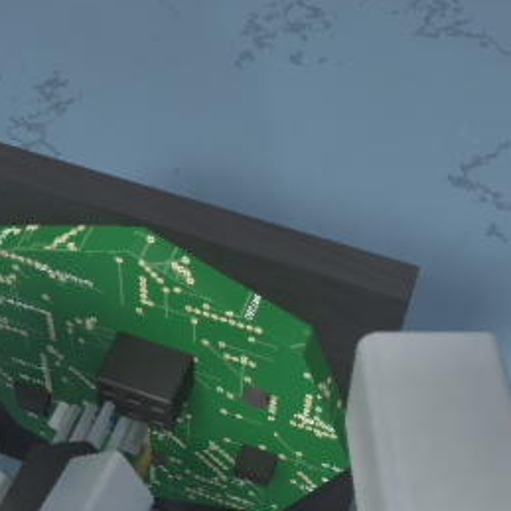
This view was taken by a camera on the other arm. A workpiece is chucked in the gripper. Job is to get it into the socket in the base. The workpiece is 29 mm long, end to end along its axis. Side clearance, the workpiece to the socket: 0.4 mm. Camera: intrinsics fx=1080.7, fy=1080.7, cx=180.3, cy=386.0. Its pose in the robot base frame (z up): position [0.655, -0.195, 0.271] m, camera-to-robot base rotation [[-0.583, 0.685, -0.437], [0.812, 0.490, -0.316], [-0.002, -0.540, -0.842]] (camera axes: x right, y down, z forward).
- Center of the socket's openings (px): (133, 405)
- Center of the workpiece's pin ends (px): (100, 413)
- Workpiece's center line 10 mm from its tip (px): (80, 452)
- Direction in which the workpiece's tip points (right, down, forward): [0.37, -0.78, 0.50]
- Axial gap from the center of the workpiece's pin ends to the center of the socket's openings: 1 mm
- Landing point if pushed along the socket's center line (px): (102, 408)
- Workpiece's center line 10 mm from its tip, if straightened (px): (80, 452)
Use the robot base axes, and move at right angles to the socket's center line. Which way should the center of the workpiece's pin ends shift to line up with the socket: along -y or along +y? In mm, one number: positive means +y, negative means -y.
7
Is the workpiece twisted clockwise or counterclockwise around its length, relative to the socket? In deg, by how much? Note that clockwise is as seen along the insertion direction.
37 degrees counterclockwise
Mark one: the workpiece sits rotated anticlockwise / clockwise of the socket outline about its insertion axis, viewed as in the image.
anticlockwise
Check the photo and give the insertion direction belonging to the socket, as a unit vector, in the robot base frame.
[-0.97, -0.24, 0.00]
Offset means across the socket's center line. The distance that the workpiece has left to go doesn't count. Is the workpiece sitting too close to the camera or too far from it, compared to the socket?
Too far
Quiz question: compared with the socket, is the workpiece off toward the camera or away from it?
Away from it
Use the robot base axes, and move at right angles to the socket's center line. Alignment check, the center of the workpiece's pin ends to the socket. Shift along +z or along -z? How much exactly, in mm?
6 mm +z
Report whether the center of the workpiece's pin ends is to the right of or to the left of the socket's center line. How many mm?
5 mm left
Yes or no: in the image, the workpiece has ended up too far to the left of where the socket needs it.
Yes
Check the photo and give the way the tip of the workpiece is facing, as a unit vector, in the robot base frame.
[-0.97, -0.24, 0.00]
